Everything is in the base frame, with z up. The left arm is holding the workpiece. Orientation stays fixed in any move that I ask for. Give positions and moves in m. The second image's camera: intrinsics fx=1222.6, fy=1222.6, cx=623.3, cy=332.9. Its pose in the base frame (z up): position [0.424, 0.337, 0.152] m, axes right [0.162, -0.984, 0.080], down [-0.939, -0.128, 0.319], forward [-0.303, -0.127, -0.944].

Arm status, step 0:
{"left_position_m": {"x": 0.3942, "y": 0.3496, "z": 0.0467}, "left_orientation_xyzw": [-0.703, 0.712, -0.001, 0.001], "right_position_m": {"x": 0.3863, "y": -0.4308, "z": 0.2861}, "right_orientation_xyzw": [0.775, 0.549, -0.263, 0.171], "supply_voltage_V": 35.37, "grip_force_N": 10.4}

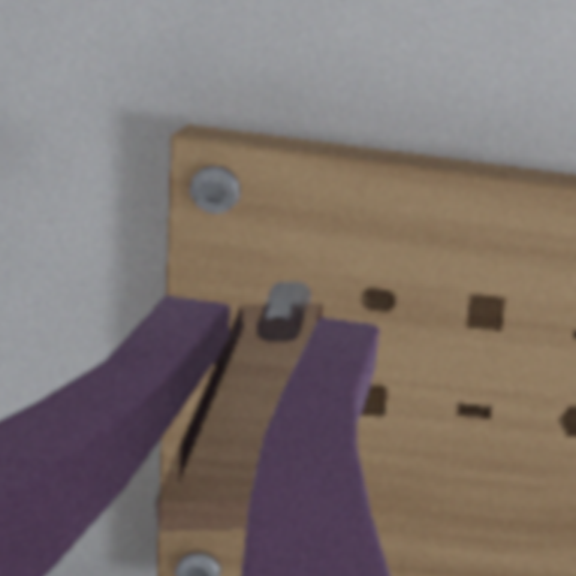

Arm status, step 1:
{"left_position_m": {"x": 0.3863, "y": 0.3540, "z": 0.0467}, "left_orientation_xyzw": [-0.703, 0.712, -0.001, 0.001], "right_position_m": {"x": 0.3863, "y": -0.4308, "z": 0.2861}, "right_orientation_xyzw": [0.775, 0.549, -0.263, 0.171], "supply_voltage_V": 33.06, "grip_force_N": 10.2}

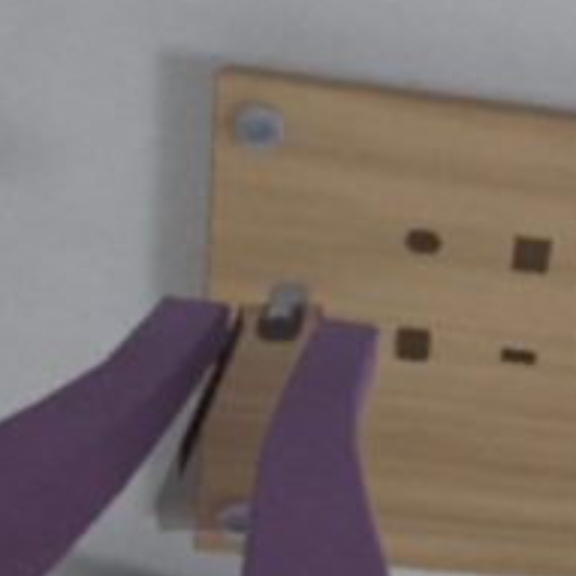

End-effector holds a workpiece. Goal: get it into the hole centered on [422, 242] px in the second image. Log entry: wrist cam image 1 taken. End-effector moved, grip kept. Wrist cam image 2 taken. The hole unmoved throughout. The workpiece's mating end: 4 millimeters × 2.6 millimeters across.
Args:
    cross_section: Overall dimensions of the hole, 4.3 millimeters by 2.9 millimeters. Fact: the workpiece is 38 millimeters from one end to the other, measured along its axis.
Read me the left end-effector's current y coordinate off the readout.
0.3540

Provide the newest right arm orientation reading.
[0.775, 0.549, -0.263, 0.171]

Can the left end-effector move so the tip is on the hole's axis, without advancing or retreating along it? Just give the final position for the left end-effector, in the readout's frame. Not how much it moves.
{"x": 0.3862, "y": 0.3432, "z": 0.0467}
